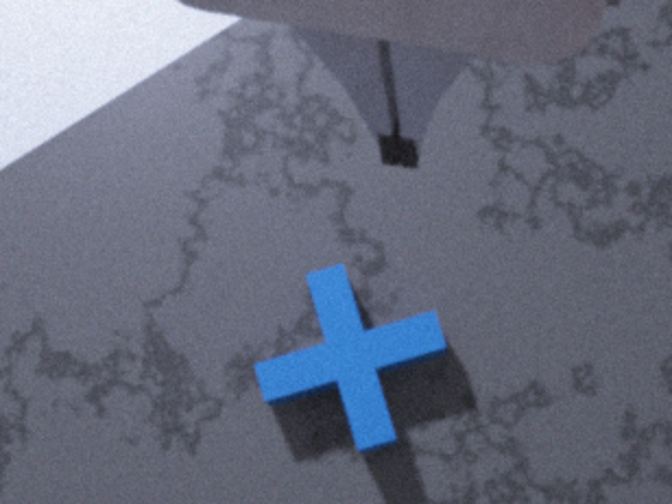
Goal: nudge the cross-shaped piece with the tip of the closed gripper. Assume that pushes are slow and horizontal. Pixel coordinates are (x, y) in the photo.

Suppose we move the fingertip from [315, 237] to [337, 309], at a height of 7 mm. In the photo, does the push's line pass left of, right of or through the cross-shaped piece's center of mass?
Through it

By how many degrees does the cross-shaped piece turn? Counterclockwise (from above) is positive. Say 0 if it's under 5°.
0
